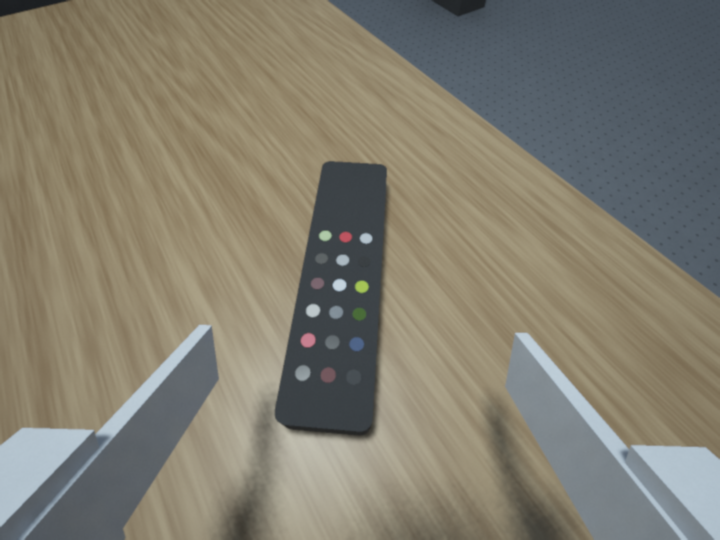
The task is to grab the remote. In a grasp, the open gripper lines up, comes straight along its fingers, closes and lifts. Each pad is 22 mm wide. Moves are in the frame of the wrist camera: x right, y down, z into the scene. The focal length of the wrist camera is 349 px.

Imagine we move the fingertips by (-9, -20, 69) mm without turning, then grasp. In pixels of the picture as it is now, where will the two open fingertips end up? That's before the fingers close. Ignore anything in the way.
(251, 285) and (437, 289)

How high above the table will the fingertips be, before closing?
14 mm

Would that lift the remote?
Yes.

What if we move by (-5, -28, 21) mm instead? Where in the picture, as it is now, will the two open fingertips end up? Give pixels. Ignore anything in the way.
(225, 270) and (473, 276)

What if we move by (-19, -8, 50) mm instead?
(220, 311) and (427, 316)
